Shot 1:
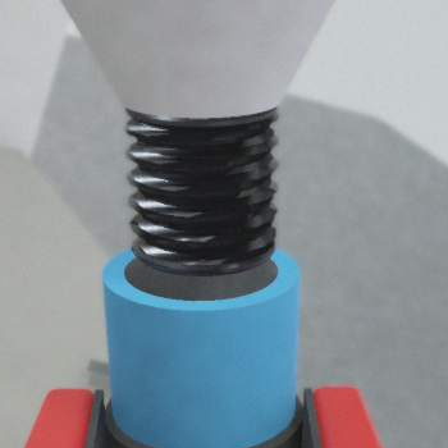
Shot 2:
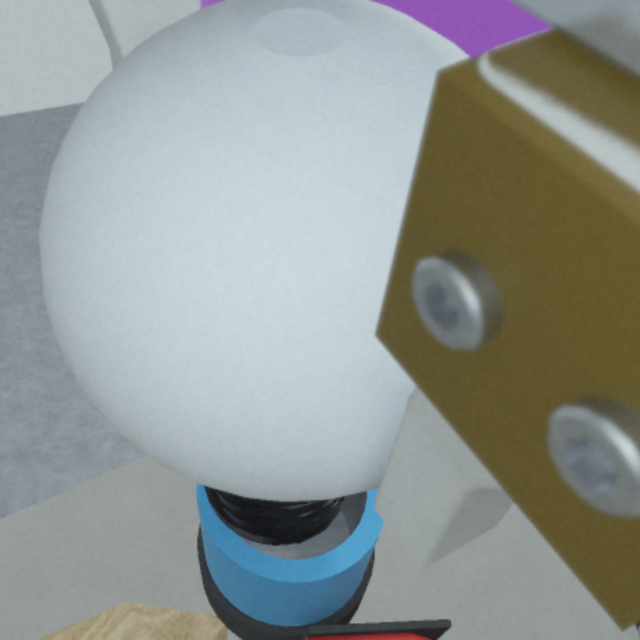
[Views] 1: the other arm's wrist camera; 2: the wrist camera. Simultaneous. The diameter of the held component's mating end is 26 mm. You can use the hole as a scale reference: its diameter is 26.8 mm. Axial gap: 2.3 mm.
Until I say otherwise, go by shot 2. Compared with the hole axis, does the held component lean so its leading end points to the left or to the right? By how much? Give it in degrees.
right, 0.1 degrees
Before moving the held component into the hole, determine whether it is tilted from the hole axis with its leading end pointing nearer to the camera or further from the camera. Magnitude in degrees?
further, 0.3 degrees
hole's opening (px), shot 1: [201, 270]
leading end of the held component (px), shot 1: [204, 251]
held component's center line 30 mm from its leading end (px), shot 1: [200, 74]
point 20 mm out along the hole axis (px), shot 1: [199, 155]
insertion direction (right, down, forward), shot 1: [-0.01, 0.88, 0.48]
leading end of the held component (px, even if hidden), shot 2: [274, 477]
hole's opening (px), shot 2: [291, 484]
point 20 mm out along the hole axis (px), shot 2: [297, 430]
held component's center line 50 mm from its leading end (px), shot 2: [284, 298]
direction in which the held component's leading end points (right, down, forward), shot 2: [0.03, 0.62, 0.78]
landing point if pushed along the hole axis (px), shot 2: [274, 482]
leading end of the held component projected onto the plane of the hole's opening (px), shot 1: [204, 263]
